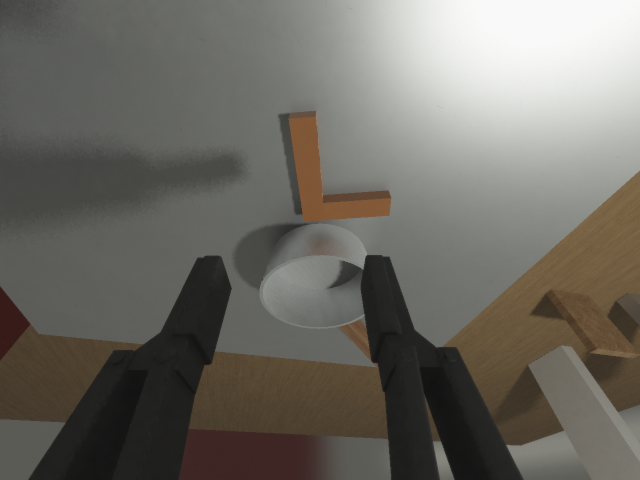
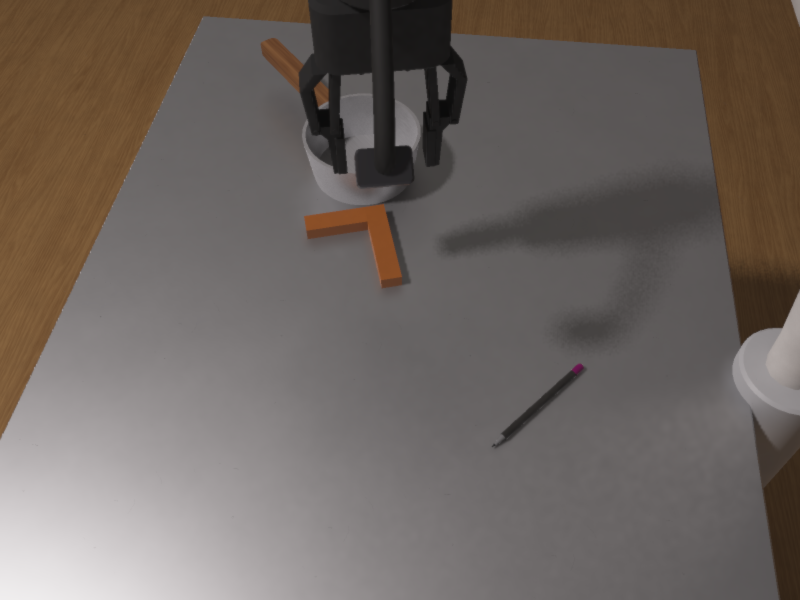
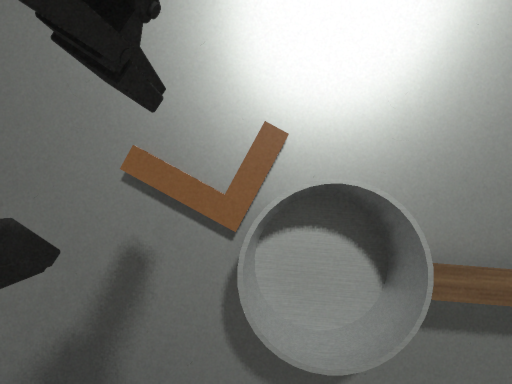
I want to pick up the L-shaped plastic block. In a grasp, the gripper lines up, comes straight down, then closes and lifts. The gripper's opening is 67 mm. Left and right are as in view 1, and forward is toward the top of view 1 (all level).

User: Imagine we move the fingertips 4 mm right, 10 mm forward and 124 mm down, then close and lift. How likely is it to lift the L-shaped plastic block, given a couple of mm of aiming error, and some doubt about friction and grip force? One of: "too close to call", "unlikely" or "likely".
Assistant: too close to call

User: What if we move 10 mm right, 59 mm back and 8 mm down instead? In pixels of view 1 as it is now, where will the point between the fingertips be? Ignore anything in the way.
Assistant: (316, 322)

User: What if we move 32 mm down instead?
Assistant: (297, 230)
